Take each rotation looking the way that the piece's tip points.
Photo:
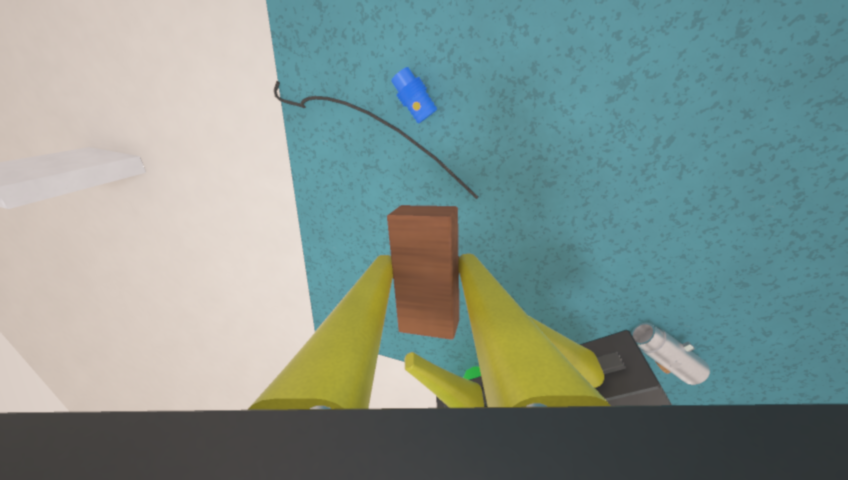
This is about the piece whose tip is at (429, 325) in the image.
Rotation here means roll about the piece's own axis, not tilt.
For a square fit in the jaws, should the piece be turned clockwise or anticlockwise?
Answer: anticlockwise
